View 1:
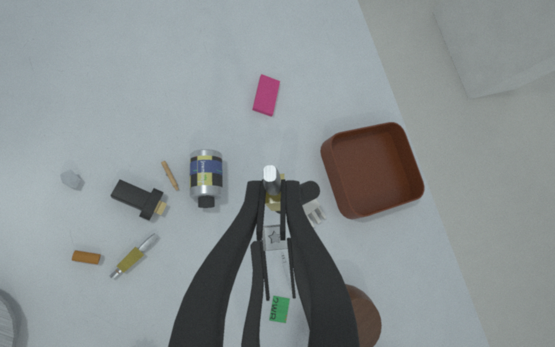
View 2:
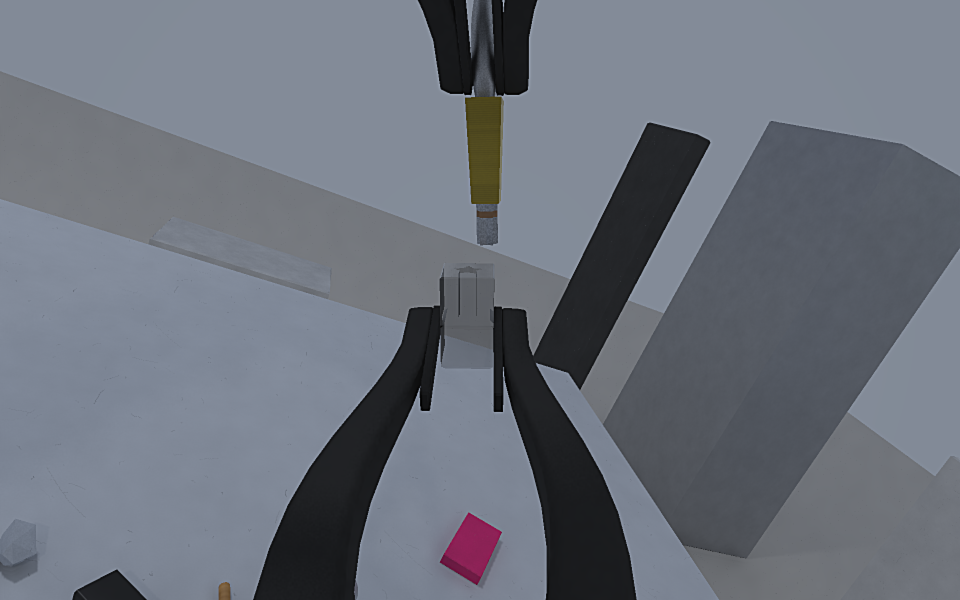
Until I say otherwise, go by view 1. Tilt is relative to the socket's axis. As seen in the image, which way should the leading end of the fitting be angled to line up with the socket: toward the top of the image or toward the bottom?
top

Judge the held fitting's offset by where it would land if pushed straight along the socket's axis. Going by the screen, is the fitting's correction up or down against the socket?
The correction is down on the screen.

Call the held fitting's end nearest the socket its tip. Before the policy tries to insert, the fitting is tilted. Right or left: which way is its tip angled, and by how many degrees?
Right, 2 degrees

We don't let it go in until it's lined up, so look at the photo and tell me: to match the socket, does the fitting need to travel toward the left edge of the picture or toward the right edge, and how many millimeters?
Toward the left edge, 3.4 mm

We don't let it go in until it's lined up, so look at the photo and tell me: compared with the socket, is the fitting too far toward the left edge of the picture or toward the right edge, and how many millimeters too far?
Toward the right edge, 3.4 mm

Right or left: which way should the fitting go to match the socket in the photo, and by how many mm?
Left, 3.4 mm
